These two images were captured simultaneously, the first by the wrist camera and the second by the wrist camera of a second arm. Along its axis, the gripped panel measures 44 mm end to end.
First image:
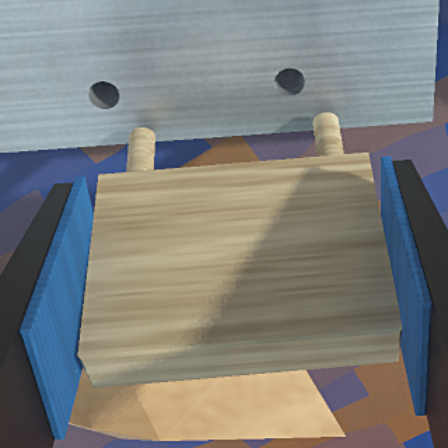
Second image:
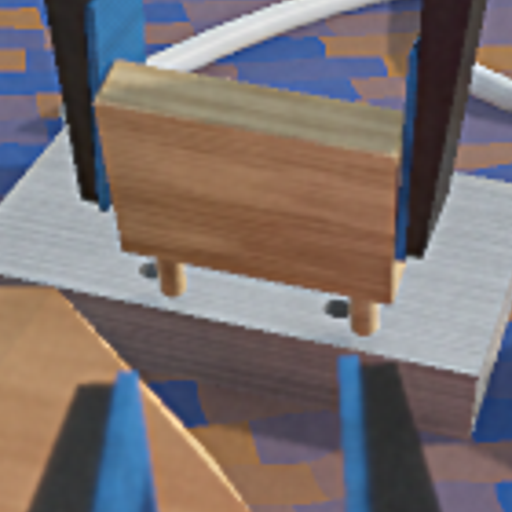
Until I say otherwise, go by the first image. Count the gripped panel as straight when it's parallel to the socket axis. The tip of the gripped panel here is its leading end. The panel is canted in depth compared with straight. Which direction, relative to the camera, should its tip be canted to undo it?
Away from the camera
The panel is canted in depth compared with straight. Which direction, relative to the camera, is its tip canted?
Toward the camera
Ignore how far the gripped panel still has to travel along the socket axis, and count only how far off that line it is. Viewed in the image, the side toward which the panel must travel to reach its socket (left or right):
Left
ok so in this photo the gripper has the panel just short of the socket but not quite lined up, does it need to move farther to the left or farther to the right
farther to the left
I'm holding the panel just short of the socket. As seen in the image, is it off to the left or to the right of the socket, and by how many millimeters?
To the right, 6.4 mm
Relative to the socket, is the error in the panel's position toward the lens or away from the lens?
Away from the lens
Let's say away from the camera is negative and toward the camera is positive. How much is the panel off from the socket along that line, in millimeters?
-5.7 mm
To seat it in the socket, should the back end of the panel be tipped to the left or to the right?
left
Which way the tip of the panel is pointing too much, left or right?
It points too much to the left.
